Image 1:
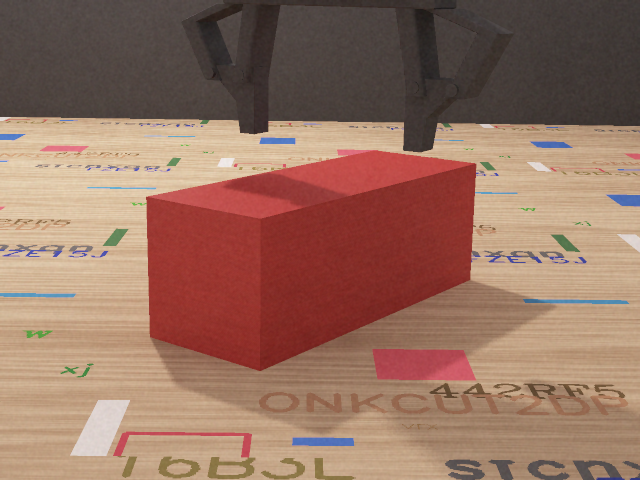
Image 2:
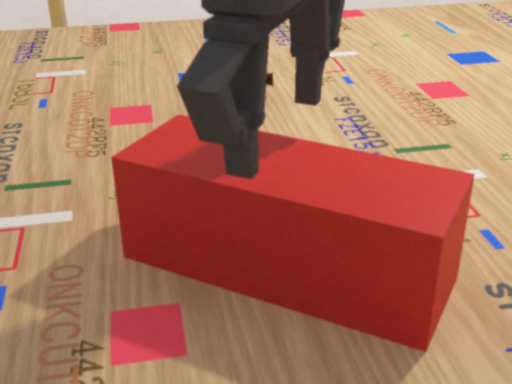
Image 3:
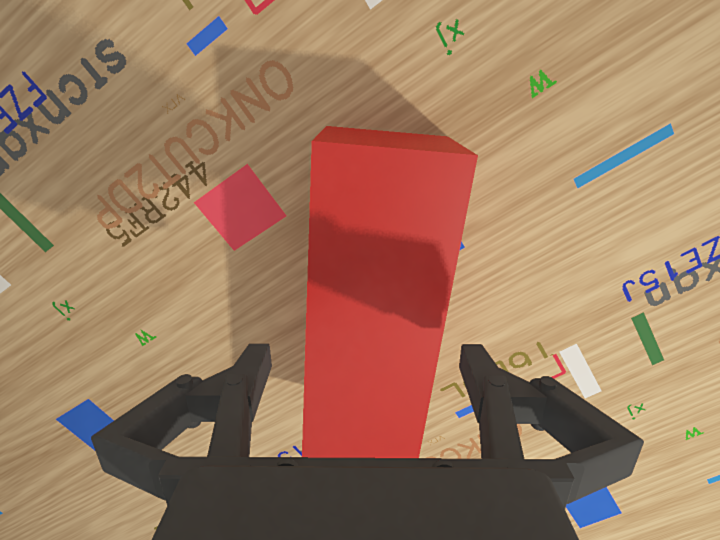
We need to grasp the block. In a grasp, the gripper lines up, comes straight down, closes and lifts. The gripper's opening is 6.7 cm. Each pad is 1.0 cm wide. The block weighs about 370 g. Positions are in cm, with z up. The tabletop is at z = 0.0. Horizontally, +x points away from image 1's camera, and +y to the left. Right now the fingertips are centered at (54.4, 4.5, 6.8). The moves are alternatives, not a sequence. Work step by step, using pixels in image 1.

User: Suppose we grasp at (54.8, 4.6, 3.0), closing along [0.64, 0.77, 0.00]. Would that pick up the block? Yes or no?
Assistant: Open fingertips: (265, 221) and (395, 248)
Their height above the table: 3.0 cm
Way in: clear.
The fingers overlap it by 2.3 cm from their tips.
Width at the pads: 5.3 cm
Once gripped, the pads press on it head-on.
Weight: about 370 g
Center of mass: (326, 243), 0.2 cm horizontally from the middle of where it's gripped
The pads can hold that.
Answer: Yes

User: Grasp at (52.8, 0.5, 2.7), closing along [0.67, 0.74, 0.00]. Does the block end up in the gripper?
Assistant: Open fingertips: (367, 240) and (510, 272)
Their height above the table: 2.7 cm
Way in: a finger hits the block at (347, 177).
Answer: No

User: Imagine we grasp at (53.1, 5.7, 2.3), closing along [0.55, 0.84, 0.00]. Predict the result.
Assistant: Open fingertips: (230, 248) and (373, 275)
Their height above the table: 2.3 cm
Way in: clear.
The fingers overlap it by 3.0 cm from their tips.
Width at the pads: 5.5 cm
Once gripped, the pads press on it about 5° from head-on.
Weight: about 370 g
Center of mass: (326, 243), 2.0 cm horizontally from the middle of where it's gripped
The pads can hold that.
Answer: It's held firmly, and lifts cleanly.

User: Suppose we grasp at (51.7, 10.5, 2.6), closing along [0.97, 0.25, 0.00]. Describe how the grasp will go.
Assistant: Open fingertips: (161, 239) and (181, 286)
Their height above the table: 2.6 cm
Way in: clear.
The fingers overlap it by 2.6 cm from their tips.
They meet a corner or a slope.
That's too steep for friction to hold.
Answer: It slips out as the fingers close.

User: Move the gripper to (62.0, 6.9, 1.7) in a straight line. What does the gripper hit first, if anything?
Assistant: Path of the gripper's tip: (332, 140) to (276, 223)
Height above the table: 6.8 cm to 1.7 cm
After 3.0 cm, a finger hits the block at (404, 178).
Answer: The block

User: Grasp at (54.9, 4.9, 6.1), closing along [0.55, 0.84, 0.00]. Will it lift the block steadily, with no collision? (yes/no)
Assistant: Open fingertips: (254, 149) and (397, 166)
Their height above the table: 6.1 cm
Way in: clear.
Between the pads: nothing. They close 0.8 cm short of it.
Answer: no
